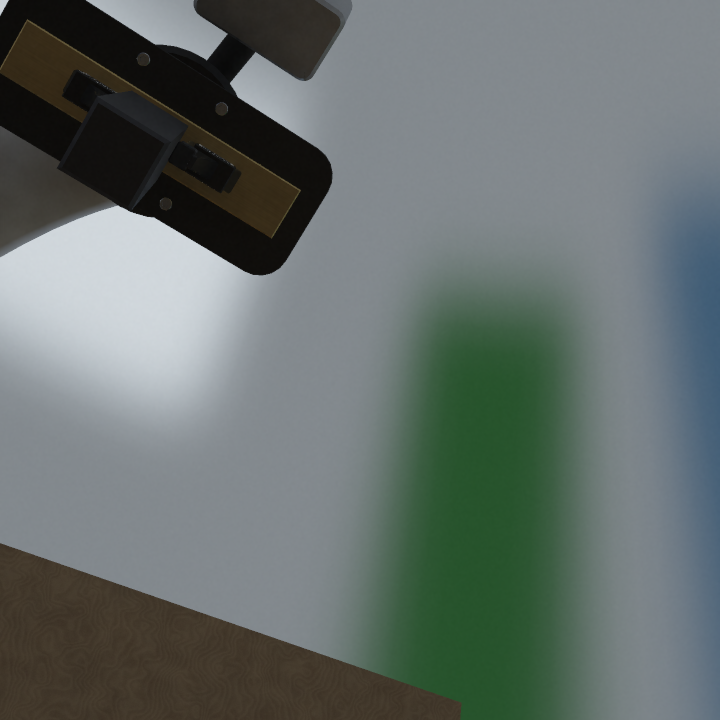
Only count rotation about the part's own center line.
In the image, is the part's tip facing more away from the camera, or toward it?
Toward
